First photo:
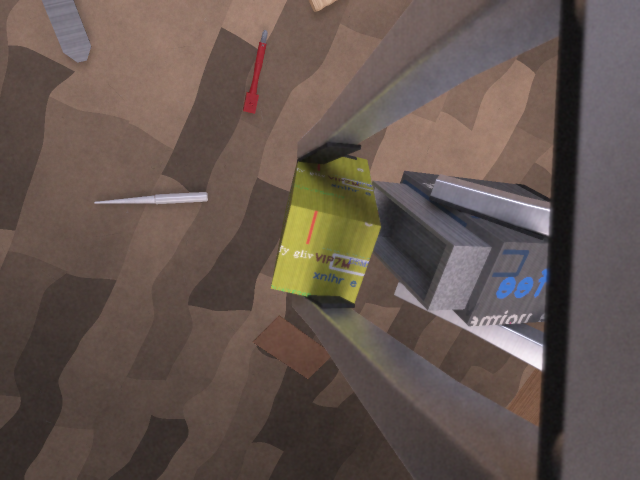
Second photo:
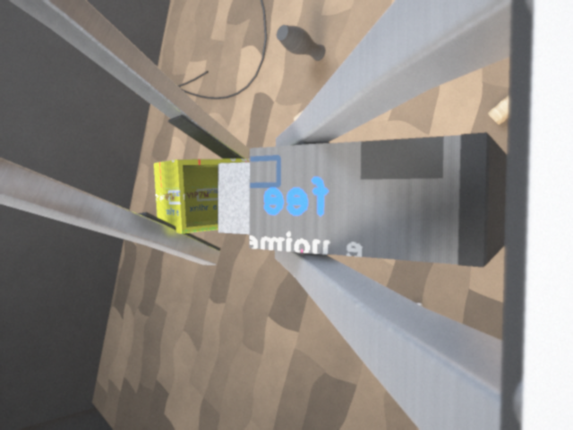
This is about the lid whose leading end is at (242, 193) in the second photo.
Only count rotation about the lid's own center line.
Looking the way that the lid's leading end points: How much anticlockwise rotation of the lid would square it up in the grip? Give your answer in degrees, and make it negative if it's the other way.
27.2
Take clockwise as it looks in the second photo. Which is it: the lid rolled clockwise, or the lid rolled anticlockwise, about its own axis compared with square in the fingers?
anticlockwise
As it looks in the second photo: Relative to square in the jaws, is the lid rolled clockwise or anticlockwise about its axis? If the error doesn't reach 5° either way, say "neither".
anticlockwise
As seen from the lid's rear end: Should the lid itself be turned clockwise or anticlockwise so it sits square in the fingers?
anticlockwise
